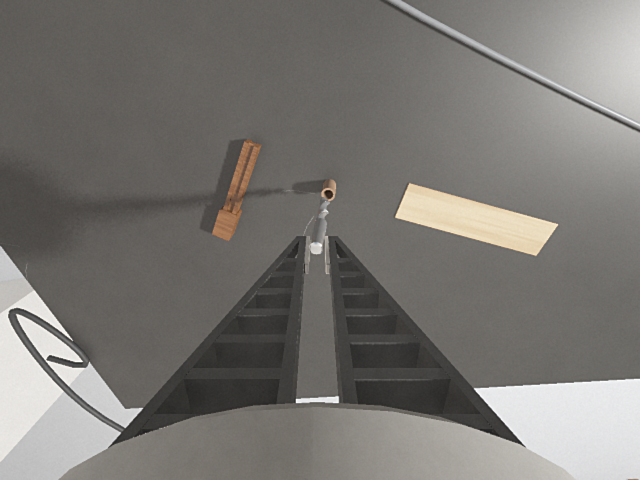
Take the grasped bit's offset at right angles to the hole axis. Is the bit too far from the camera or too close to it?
Too far from the camera, by 1 mm.
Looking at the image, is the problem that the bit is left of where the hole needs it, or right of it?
It's left of it.
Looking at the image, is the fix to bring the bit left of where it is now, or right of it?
The fix is to bring it right.
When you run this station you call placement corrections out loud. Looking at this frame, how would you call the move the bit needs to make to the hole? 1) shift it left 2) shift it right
2
